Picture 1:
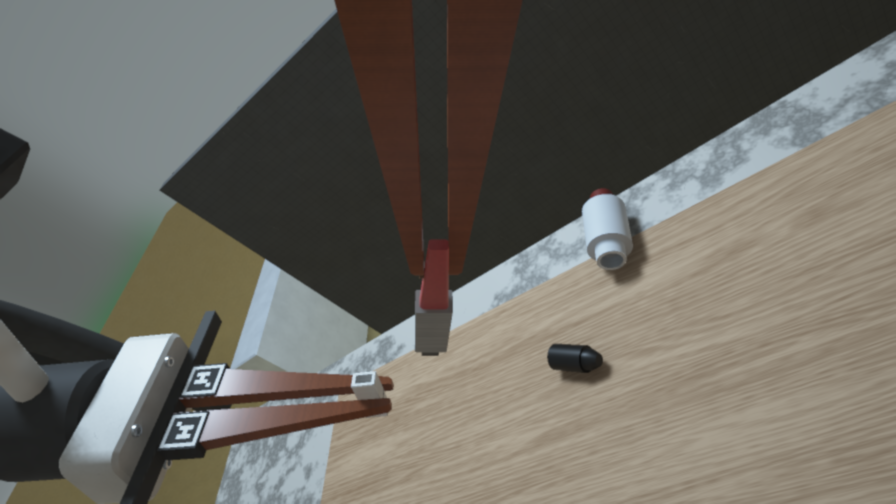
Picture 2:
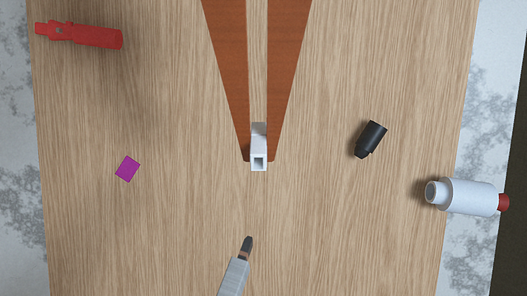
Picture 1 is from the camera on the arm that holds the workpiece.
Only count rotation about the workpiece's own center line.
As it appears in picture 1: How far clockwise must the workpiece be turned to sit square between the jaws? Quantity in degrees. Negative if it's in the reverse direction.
0.3
